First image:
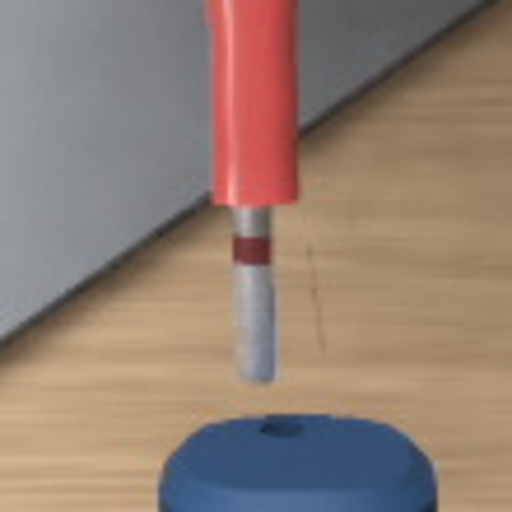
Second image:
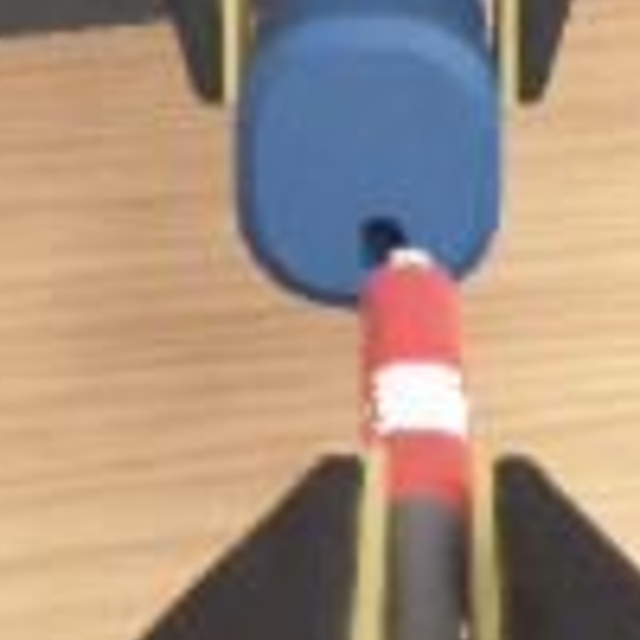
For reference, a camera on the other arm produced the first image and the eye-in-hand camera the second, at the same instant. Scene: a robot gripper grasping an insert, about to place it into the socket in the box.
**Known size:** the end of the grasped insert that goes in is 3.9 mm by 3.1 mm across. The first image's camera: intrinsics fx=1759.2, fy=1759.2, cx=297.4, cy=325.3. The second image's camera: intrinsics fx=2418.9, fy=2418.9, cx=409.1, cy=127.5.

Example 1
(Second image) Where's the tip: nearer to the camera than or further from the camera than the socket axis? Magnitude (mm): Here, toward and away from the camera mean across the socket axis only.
1 mm further

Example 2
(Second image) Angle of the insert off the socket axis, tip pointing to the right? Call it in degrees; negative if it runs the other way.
-1

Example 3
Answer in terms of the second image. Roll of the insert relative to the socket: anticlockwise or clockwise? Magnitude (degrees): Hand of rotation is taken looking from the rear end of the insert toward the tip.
Can't tell exactly from this view: probably between 27 degrees clockwise and 4 degrees anticlockwise. I'd look again from closer, or from another side.

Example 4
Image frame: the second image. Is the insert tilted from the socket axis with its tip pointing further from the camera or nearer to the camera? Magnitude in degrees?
1 degree nearer
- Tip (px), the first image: (260, 378)
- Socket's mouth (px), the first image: (286, 428)
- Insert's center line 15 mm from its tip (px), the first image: (256, 185)
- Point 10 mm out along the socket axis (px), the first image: (286, 302)
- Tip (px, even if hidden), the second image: (406, 270)
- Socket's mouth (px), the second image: (378, 245)
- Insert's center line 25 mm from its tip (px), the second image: (412, 400)
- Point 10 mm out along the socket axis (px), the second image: (377, 288)
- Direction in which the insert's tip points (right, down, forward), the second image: [-0.02, -0.27, 0.96]
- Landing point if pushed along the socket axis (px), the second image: (406, 254)
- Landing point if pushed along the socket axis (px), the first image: (260, 426)

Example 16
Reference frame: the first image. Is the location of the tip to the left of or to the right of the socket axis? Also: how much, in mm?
2 mm left

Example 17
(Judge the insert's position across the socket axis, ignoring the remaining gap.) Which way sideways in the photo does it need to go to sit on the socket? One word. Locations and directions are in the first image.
right
